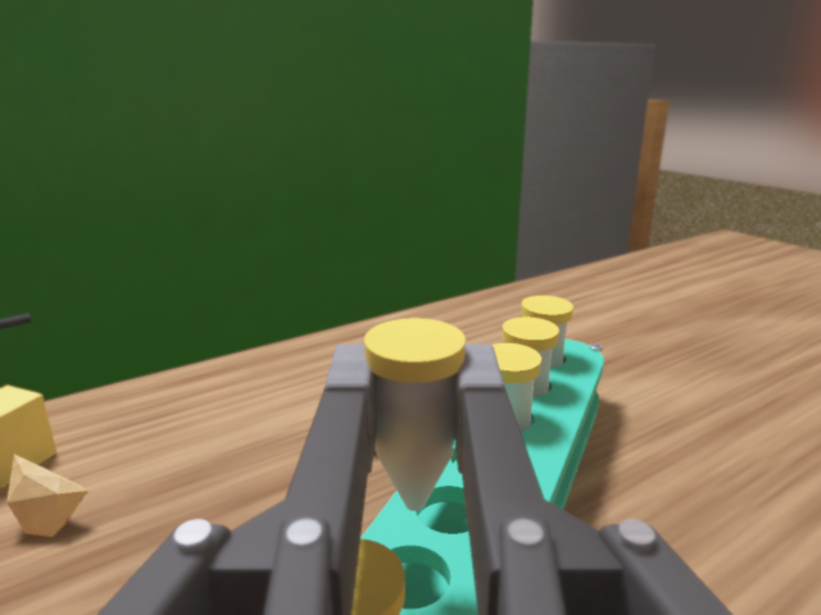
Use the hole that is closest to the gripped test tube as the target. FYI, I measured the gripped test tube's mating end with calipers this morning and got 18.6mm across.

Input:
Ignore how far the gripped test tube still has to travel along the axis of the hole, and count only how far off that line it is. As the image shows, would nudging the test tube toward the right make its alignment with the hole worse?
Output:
Yes
